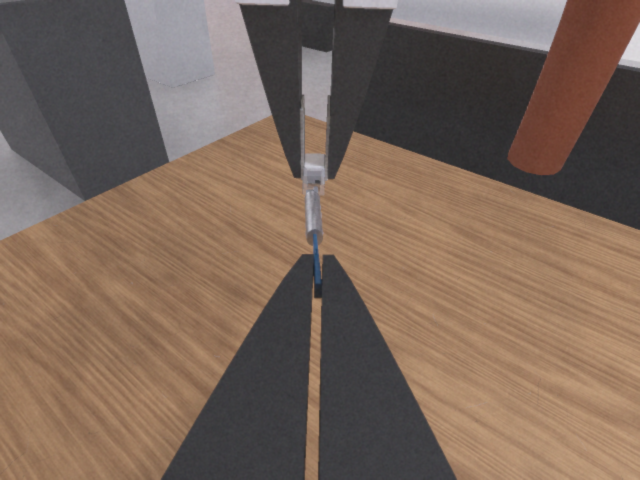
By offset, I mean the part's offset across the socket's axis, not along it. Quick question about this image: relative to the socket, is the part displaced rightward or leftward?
It's displaced leftward.
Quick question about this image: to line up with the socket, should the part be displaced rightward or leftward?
It should be displaced rightward.
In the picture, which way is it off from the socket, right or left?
left
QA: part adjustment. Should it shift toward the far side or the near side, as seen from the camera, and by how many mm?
Near side, 1.3 mm
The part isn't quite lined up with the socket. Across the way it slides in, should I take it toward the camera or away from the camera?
toward
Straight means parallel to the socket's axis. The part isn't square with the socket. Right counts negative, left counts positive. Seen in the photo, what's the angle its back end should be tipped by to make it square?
4°
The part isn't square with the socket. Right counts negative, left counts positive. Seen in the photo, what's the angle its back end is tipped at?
-4°
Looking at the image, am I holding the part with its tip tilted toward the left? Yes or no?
Yes
